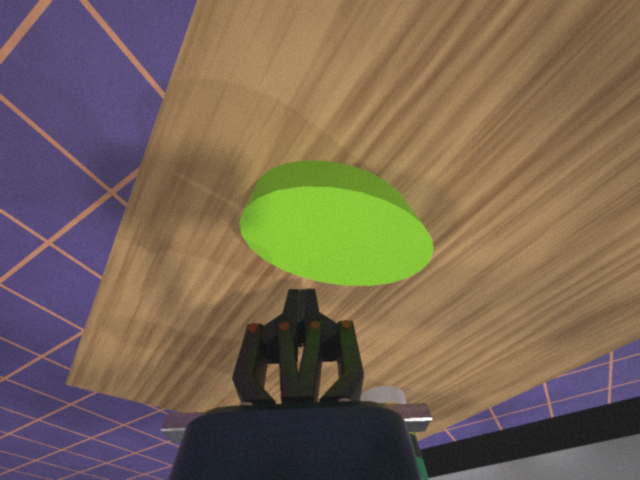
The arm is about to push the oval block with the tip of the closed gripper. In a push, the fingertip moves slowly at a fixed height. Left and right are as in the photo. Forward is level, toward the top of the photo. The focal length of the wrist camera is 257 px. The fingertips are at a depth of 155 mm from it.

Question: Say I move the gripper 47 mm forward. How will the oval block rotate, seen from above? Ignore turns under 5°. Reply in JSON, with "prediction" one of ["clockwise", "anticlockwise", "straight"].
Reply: {"prediction": "clockwise"}
